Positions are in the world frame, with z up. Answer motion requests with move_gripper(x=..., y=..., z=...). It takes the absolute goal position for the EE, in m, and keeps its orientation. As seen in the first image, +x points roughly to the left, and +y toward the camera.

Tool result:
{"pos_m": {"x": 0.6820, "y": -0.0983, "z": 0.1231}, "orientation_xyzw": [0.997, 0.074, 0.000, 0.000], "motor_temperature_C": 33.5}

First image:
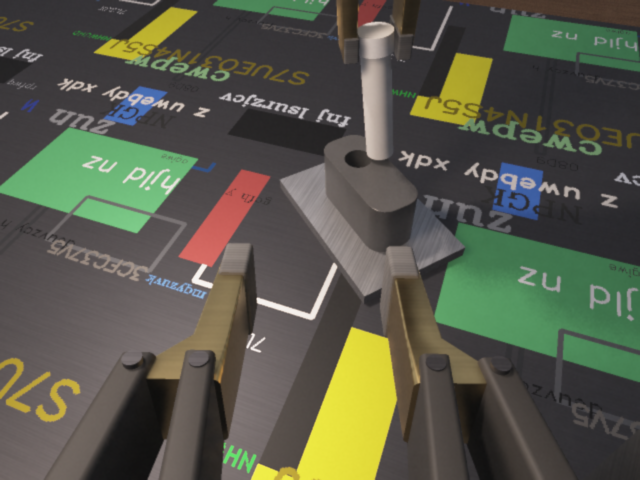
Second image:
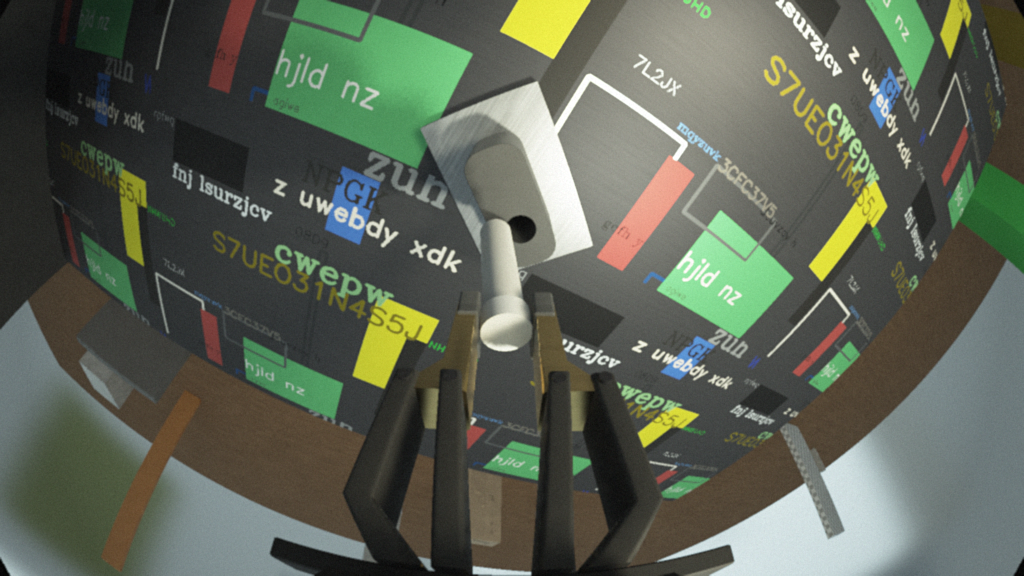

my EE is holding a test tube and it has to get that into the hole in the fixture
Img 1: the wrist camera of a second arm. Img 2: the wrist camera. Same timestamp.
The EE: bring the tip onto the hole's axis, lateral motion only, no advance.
move_gripper(x=0.6970, y=-0.0955, z=0.1231)
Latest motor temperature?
33.5 C
